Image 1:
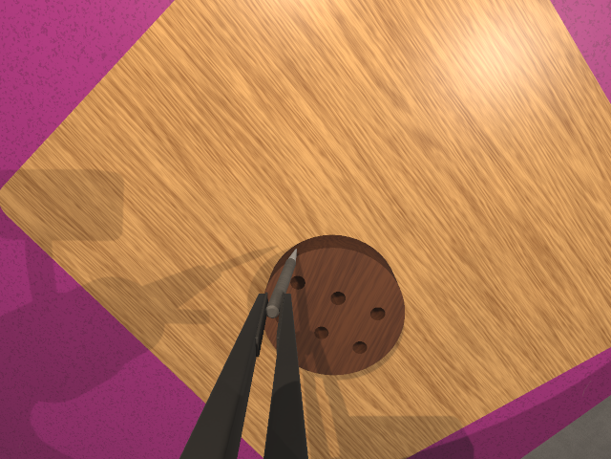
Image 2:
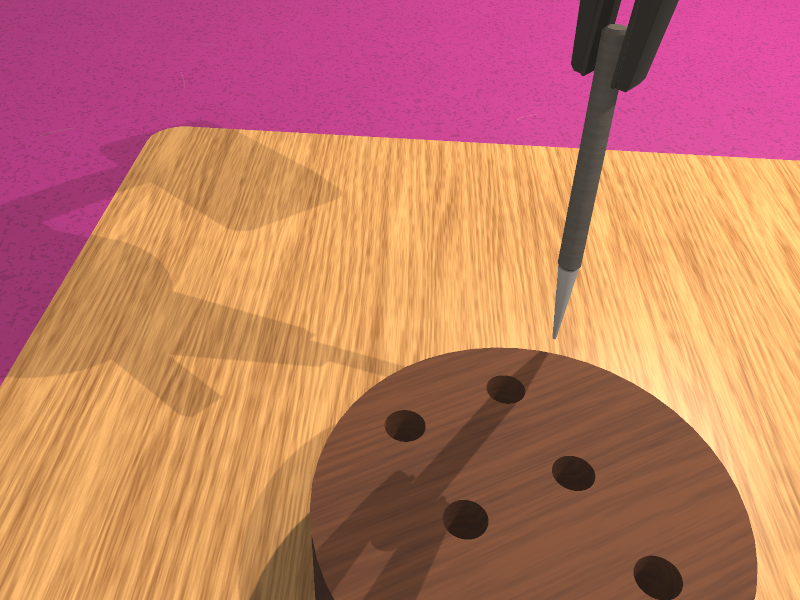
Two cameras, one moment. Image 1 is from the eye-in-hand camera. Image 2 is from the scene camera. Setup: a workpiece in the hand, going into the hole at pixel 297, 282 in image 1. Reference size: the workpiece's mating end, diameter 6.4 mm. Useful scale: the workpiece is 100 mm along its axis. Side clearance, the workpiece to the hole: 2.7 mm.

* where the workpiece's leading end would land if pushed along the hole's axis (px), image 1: [296, 248]

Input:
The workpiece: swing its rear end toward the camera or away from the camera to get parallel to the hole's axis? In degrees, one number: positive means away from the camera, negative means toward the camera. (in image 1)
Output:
2

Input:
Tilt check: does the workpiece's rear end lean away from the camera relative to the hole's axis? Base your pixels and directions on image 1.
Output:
no
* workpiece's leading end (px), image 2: [554, 338]

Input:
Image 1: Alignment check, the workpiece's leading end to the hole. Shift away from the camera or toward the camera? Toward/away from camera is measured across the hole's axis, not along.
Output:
away

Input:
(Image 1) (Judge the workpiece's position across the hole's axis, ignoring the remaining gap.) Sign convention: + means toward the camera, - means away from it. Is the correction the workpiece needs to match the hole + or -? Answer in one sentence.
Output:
The correction is -.
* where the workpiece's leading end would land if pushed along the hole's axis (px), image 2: [553, 341]
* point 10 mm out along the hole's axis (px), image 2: [510, 365]
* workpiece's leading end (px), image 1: [296, 249]

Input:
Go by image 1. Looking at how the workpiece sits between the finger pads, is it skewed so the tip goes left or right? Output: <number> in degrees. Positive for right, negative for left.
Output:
6
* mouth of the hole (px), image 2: [505, 389]

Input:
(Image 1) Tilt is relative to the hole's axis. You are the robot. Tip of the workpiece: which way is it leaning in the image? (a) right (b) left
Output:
a

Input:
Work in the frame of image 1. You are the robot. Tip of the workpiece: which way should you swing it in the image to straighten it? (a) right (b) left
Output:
b
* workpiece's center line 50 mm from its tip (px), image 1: [286, 274]
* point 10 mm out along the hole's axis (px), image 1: [296, 288]
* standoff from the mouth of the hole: 1.6 mm
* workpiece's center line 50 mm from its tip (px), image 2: [581, 204]

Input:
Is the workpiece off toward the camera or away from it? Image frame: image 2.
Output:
away

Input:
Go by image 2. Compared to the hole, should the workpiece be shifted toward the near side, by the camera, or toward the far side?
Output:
Toward the near side, 26.0 mm.
